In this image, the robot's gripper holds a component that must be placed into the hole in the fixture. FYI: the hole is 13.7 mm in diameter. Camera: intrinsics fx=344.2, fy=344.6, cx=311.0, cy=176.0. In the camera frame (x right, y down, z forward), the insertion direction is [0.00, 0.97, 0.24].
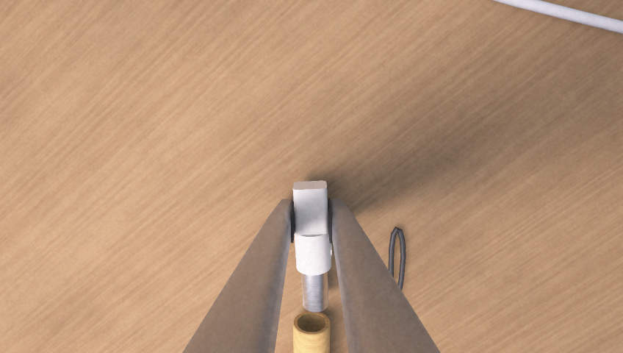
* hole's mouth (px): (311, 322)
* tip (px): (315, 304)
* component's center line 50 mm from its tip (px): (310, 205)
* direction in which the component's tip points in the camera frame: [0.05, 0.96, 0.27]
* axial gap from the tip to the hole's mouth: 9.0 mm
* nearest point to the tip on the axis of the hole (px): (311, 305)
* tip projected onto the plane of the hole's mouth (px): (315, 320)
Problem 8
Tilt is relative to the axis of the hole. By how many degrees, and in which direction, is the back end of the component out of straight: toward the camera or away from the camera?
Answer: 2°, toward the camera
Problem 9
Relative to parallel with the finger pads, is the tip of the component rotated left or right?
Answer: right
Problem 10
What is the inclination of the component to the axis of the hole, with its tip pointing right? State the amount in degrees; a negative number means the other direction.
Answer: 3
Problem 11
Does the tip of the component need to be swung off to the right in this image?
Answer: No.
